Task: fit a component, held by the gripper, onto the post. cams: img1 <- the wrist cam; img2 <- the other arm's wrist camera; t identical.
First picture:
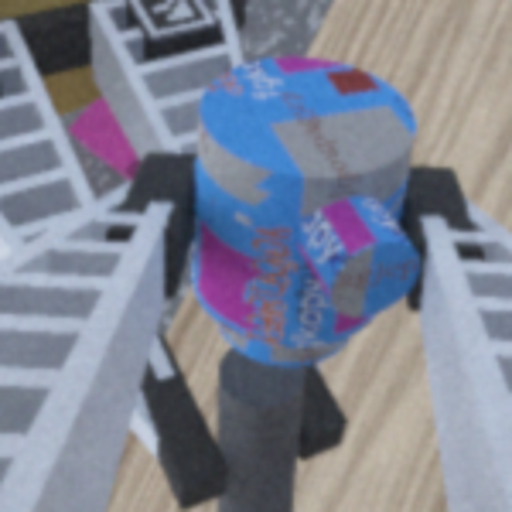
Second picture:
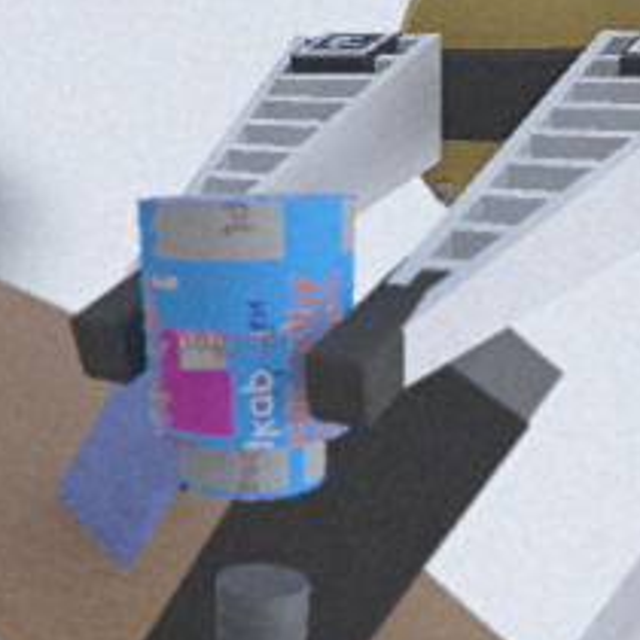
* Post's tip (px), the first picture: (261, 371)
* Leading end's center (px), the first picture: (285, 316)
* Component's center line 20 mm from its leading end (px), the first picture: (297, 211)
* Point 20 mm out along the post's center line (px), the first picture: (265, 284)
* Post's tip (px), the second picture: (263, 580)
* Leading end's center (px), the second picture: (253, 476)
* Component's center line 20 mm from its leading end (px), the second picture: (249, 332)
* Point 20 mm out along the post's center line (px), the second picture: (269, 447)
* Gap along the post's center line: 14.9 mm
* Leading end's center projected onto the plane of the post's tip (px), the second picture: (249, 572)
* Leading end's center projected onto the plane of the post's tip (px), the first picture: (281, 379)
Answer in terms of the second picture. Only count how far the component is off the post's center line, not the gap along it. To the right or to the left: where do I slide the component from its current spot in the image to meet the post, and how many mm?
To the right, 2.1 mm
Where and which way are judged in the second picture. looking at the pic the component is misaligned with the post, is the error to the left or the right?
to the left
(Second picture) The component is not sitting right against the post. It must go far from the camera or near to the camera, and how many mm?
Near to the camera, by 2.8 mm.
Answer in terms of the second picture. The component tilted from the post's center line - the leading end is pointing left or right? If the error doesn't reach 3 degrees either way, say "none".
Right
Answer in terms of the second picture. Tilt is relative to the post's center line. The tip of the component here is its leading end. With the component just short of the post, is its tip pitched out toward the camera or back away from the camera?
Back away from the camera
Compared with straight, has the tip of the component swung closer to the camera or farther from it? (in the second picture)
farther
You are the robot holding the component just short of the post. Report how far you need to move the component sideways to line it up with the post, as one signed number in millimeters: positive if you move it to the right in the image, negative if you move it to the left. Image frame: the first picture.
-3.2 mm
